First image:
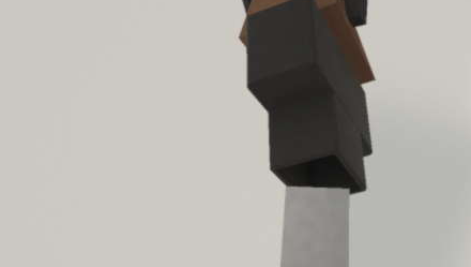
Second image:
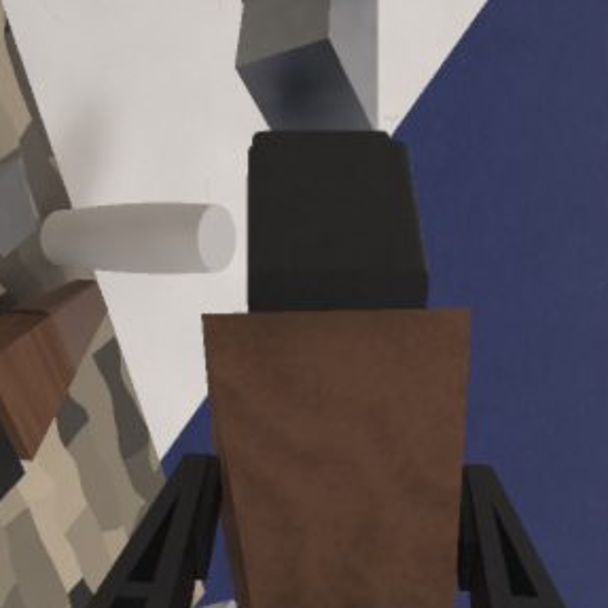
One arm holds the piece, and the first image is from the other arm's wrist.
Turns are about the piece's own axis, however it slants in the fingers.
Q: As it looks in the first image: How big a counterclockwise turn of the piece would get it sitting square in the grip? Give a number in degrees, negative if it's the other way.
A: 0
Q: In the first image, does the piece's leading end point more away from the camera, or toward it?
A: Toward
